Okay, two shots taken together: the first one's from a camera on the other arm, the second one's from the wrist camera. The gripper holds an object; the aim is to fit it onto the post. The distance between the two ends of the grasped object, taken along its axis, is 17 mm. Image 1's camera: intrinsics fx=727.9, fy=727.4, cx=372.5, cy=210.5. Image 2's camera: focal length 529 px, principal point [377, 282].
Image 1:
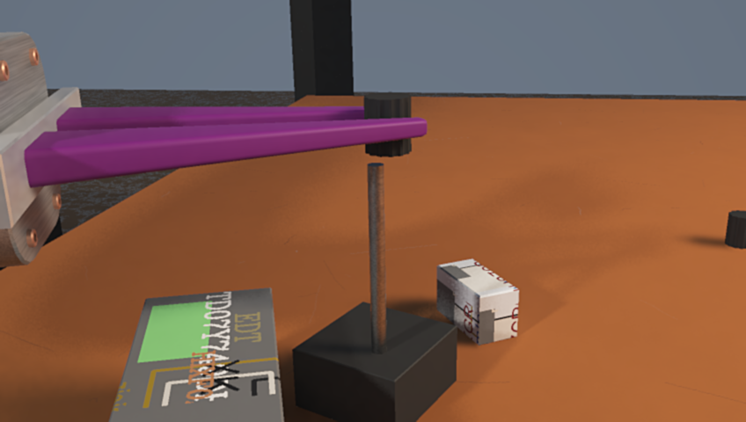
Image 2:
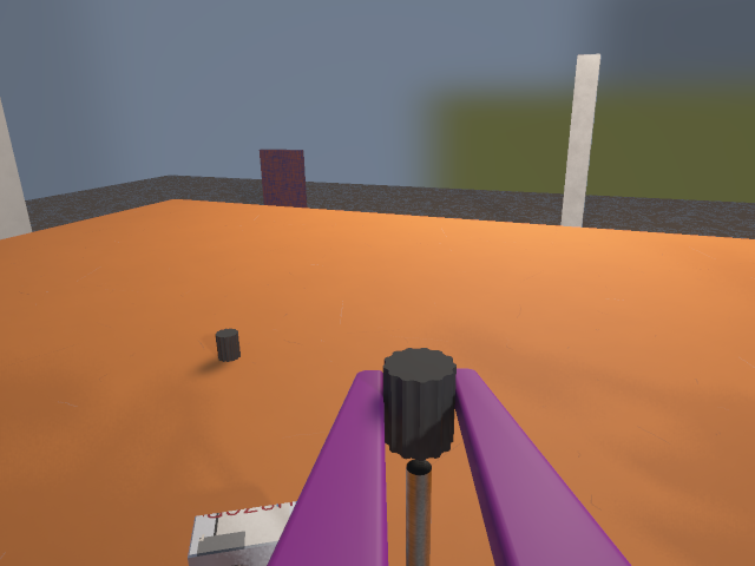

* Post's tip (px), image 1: [375, 164]
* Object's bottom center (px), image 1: [388, 151]
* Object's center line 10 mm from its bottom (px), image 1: [387, 119]
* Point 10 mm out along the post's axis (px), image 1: [374, 132]
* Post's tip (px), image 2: [418, 466]
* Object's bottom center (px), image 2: [418, 438]
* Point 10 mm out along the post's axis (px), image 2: [419, 424]
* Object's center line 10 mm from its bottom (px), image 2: [419, 395]
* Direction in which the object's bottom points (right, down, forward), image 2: [0.01, 0.94, 0.33]
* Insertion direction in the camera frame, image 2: [0.02, 0.94, 0.33]
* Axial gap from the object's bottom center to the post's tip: 3.8 mm
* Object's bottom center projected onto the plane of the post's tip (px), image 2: [418, 454]
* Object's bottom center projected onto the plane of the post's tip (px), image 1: [388, 163]
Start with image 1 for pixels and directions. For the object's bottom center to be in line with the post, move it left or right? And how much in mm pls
4.0 mm left
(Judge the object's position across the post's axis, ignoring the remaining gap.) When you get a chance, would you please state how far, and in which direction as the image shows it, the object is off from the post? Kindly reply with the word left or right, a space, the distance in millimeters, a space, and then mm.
right 4.0 mm
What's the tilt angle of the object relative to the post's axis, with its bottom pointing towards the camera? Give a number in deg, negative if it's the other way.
0
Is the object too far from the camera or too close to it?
Too far from the camera, by 0.7 mm.
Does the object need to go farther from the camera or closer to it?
Closer to the camera, by 0.7 mm.
